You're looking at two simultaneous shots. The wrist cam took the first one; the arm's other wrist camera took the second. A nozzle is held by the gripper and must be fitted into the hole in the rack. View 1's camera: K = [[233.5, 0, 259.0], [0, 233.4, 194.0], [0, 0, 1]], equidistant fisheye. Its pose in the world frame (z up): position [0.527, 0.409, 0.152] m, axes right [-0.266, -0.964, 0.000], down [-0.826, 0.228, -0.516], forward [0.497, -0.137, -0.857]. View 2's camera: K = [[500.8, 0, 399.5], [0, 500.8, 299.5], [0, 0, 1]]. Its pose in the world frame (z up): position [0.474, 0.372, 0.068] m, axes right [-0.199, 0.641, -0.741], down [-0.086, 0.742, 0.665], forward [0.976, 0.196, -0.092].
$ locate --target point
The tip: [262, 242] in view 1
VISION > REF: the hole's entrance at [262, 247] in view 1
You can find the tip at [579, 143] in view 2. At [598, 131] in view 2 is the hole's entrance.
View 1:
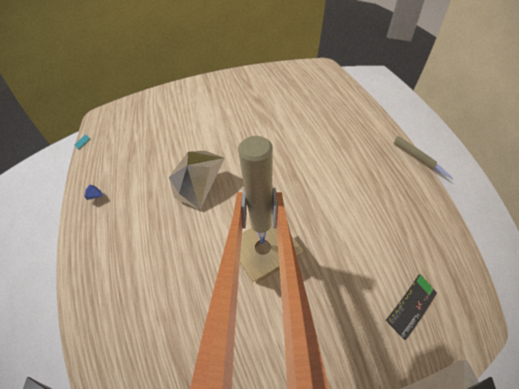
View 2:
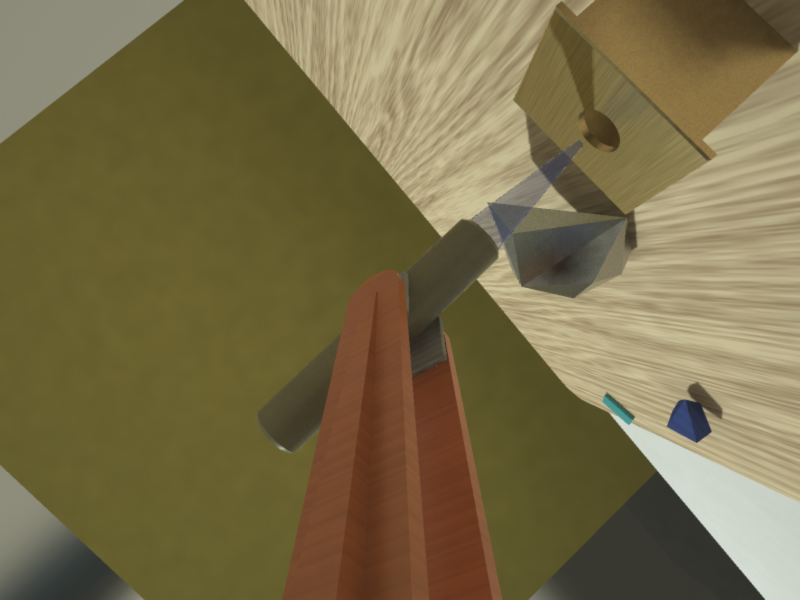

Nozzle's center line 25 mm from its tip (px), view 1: [261, 227]
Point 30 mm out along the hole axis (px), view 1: [263, 230]
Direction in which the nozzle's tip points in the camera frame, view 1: [0.04, 0.53, 0.85]
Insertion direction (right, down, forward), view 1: [0.00, 0.52, 0.86]
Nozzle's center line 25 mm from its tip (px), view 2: [497, 221]
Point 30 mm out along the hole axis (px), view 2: [497, 222]
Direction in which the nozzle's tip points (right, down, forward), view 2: [0.72, -0.69, 0.06]
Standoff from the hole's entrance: 4.0 mm
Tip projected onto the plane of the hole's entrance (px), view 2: [593, 131]
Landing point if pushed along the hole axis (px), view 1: [262, 244]

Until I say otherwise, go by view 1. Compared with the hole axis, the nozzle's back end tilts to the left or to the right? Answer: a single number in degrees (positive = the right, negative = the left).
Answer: -2

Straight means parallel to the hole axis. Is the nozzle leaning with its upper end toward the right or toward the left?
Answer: Its upper end is leaning toward the left.

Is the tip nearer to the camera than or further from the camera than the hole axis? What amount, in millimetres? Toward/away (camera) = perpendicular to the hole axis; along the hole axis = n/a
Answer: 1.7 mm further

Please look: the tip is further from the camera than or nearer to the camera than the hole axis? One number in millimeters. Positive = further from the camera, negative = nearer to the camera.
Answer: 1.7

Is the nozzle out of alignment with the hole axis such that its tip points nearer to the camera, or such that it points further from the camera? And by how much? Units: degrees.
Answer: 1° nearer

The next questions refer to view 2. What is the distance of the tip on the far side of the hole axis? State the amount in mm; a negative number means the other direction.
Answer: 1.5

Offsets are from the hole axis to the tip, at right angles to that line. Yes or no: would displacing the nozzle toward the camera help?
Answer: Yes
